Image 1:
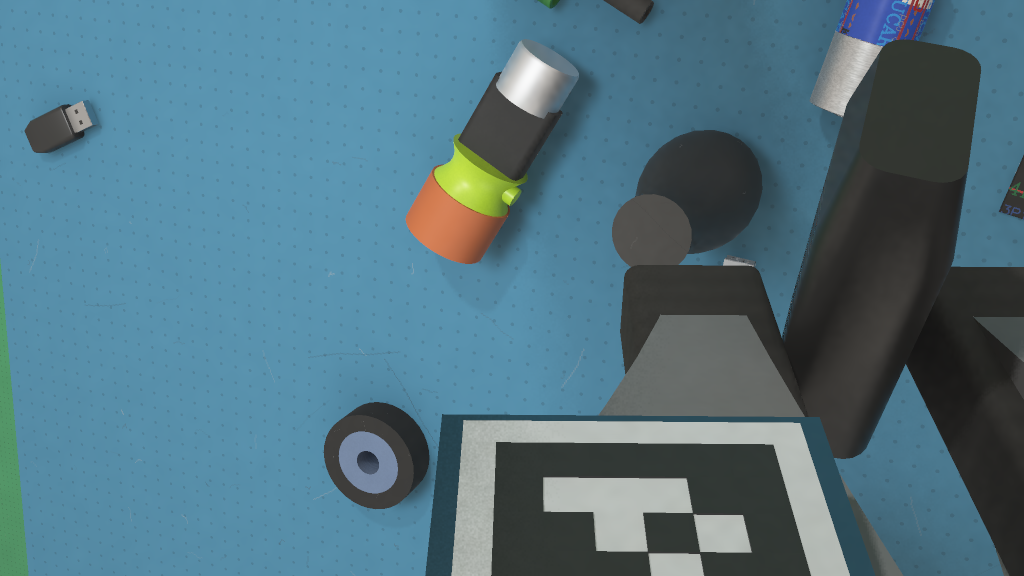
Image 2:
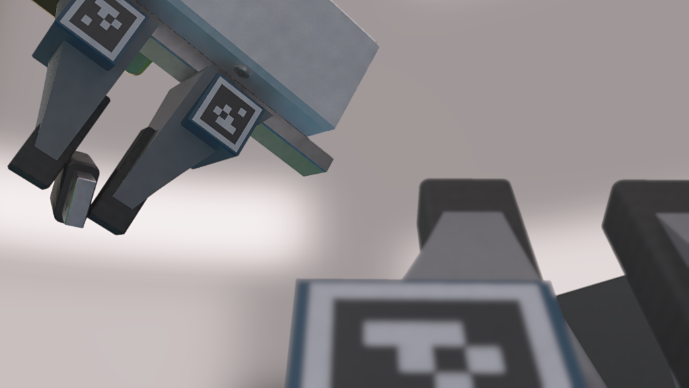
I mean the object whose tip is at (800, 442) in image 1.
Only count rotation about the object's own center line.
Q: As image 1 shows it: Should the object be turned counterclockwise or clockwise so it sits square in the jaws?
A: Counterclockwise

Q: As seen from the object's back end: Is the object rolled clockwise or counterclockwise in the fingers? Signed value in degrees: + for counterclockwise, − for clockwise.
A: -20

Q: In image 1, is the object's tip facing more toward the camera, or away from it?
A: Away

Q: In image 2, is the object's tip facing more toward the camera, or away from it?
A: Toward
